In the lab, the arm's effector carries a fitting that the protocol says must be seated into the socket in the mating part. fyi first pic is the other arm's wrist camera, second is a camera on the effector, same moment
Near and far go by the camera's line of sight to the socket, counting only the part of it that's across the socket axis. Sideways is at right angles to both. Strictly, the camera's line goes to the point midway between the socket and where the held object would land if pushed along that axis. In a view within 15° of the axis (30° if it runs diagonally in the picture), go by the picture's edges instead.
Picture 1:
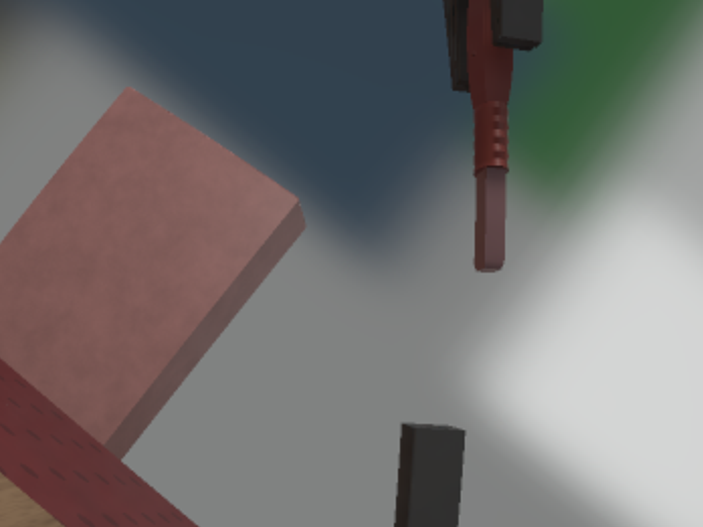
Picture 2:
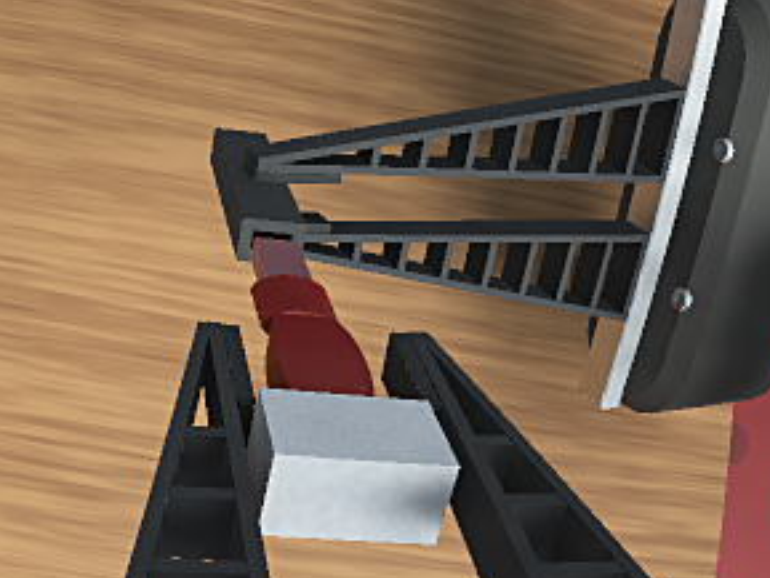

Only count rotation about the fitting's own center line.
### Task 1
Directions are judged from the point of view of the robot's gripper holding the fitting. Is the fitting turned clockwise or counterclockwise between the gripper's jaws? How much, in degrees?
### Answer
3° clockwise

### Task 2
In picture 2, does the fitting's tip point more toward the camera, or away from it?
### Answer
Away
